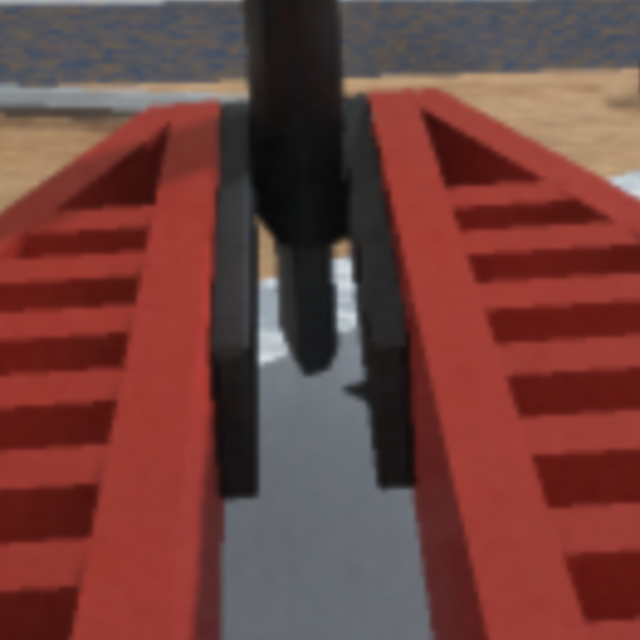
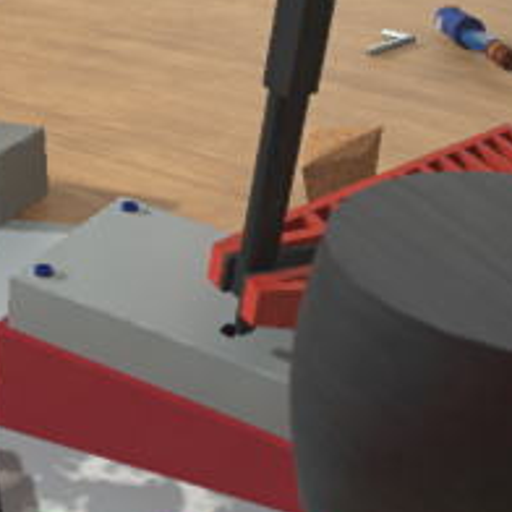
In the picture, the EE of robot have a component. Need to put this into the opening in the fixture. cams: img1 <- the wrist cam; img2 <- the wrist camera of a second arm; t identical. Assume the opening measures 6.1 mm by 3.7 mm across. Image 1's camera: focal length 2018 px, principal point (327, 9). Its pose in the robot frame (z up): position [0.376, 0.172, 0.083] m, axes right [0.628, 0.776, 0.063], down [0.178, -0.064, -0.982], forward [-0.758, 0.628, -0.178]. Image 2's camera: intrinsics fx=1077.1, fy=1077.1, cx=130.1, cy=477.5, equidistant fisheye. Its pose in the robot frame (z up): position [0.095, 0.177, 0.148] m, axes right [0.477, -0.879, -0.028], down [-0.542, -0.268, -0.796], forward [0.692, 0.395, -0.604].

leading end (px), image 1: (312, 364)
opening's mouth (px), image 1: (388, 394)
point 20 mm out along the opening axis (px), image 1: (374, 110)
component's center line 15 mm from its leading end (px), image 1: (299, 150)
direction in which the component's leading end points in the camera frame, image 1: [0.05, 0.96, 0.27]
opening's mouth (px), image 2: (230, 330)
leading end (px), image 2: (243, 332)
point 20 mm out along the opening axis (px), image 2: (245, 249)
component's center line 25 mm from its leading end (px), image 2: (263, 228)
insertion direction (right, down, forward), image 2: [-0.10, 0.75, 0.66]
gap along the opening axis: 2.6 mm
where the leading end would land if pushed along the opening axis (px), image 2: (241, 342)
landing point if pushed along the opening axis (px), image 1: (314, 399)
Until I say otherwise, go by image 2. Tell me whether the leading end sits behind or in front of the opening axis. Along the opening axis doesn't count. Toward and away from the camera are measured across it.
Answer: in front
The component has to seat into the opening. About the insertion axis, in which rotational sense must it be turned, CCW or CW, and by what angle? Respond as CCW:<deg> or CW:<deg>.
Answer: CCW:23.4
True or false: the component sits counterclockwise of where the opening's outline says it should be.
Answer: False.
